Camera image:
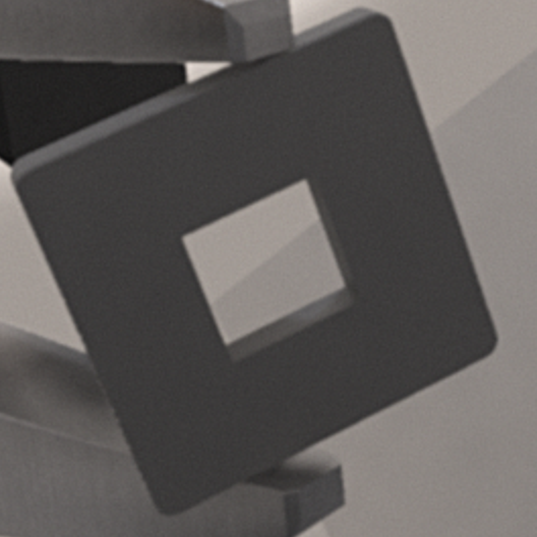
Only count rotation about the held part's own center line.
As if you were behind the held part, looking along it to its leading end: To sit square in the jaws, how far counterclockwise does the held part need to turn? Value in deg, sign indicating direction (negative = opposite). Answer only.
15
